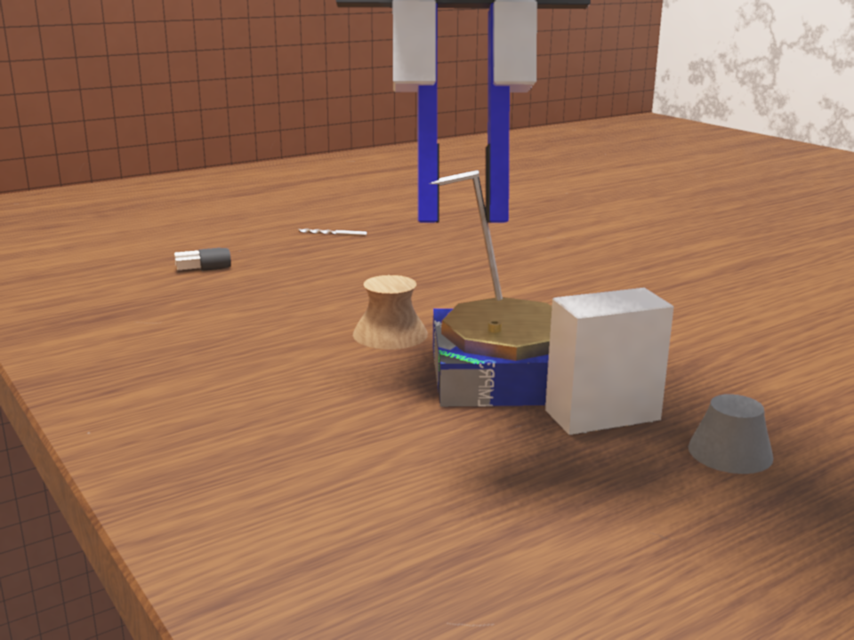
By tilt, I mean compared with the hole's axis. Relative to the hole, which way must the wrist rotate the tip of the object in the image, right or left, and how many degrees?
Left, 12 degrees
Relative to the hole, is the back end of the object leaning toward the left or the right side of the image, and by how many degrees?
Toward the left side, 12 degrees
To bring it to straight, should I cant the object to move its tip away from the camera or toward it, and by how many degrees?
Tip toward the camera, 4°
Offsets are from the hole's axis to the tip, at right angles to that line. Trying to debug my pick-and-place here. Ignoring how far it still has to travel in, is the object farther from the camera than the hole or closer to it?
Farther
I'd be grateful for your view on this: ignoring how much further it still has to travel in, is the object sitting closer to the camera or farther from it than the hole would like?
farther
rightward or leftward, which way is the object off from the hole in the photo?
rightward
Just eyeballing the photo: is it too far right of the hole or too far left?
It's too far right.
